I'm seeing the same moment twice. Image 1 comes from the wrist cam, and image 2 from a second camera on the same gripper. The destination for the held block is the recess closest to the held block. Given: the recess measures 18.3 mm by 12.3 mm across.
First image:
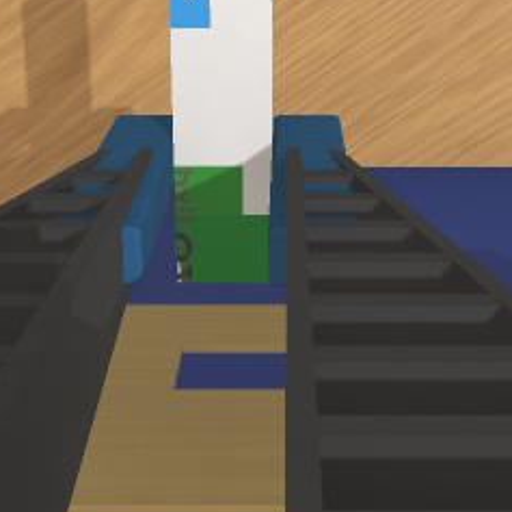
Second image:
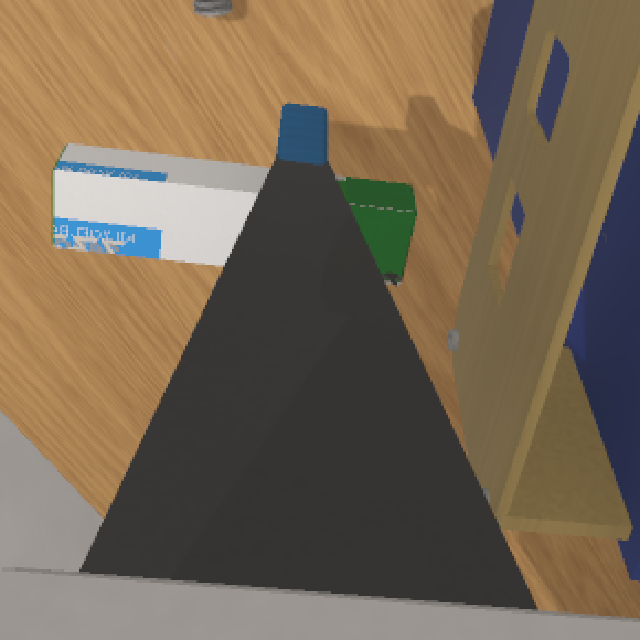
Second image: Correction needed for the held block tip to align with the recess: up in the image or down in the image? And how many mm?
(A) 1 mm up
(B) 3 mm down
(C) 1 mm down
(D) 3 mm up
A
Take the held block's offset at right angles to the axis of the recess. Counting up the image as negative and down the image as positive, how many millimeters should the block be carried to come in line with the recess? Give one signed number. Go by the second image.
-1 mm
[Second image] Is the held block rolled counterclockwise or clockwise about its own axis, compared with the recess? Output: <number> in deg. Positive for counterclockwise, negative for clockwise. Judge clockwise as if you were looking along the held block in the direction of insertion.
0
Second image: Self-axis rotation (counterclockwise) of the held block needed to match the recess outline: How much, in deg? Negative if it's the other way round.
0
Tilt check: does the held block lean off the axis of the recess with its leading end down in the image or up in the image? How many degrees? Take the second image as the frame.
0°
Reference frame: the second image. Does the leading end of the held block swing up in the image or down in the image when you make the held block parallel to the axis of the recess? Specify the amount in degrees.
0°
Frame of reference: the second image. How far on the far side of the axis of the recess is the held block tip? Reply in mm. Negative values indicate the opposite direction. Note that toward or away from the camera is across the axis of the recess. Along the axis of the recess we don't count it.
+1
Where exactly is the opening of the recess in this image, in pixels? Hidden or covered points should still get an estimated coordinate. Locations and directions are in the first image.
(234, 365)
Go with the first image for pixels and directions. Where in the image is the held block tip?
(226, 271)
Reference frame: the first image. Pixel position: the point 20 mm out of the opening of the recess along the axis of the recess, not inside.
(232, 250)
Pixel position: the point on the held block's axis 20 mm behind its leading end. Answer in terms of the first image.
(225, 150)
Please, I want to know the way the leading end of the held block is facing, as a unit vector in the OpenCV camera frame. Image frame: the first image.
[0.00, 0.98, 0.21]
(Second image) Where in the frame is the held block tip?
(407, 235)
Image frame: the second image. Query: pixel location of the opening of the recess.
(505, 241)
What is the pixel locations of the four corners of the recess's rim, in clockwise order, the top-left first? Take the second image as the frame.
(511, 176), (525, 215), (499, 308), (487, 264)
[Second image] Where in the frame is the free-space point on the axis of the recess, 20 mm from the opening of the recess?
(387, 228)
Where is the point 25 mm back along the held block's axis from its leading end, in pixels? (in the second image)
(257, 217)
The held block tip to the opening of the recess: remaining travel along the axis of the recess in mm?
16 mm
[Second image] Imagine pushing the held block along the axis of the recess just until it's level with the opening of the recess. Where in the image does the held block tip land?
(503, 246)
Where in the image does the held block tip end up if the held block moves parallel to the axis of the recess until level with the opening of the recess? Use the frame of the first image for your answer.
(228, 365)
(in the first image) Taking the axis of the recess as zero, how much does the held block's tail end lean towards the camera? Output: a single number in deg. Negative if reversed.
0
